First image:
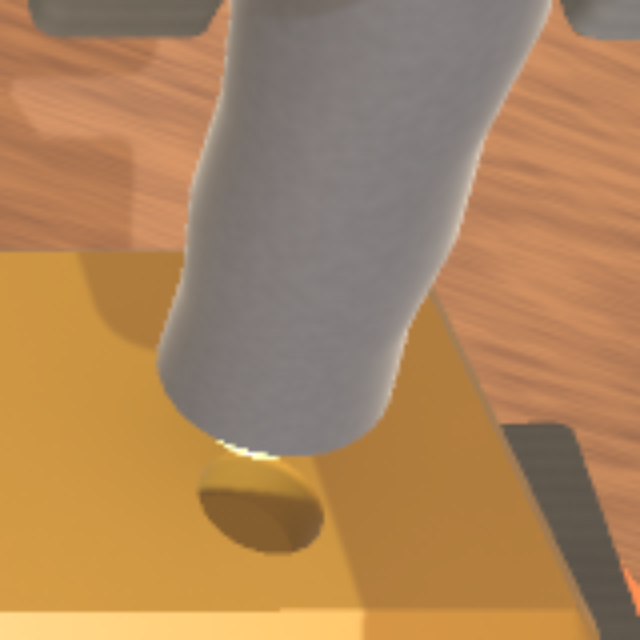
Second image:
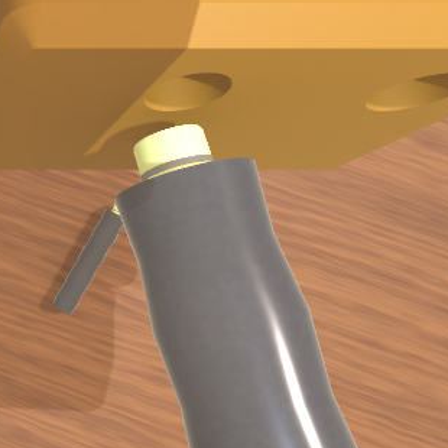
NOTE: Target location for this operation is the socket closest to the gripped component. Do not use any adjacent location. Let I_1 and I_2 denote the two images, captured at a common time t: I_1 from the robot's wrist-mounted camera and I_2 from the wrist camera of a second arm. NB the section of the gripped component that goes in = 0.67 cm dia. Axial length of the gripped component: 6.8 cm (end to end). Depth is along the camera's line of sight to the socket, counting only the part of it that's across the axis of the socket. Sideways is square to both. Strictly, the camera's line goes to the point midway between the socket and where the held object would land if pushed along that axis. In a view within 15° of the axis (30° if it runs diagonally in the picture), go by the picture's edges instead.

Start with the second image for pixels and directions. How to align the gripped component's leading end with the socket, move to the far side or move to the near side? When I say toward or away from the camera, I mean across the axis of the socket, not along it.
Near side

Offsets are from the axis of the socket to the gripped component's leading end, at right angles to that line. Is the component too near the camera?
No

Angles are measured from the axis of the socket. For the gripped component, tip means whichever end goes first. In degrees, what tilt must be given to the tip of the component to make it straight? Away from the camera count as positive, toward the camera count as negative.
+5°

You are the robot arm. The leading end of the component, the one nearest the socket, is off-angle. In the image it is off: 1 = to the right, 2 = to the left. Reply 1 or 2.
2

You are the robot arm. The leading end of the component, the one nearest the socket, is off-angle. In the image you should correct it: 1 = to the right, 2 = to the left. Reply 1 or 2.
1

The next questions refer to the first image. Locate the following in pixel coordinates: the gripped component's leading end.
[257, 416]

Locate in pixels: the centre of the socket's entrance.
[260, 501]

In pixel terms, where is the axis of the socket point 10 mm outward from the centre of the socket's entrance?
[323, 405]

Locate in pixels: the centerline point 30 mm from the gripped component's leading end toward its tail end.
[371, 38]

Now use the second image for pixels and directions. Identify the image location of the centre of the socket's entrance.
[186, 93]

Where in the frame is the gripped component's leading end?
[166, 138]

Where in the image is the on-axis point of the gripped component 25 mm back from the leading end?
[248, 388]

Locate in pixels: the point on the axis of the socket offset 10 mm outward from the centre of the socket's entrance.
[202, 191]

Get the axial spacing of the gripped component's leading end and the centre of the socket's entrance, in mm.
3 mm

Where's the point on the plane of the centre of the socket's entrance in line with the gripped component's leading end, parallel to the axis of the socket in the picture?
[162, 114]

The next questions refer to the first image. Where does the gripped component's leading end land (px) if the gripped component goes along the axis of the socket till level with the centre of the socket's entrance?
[242, 441]
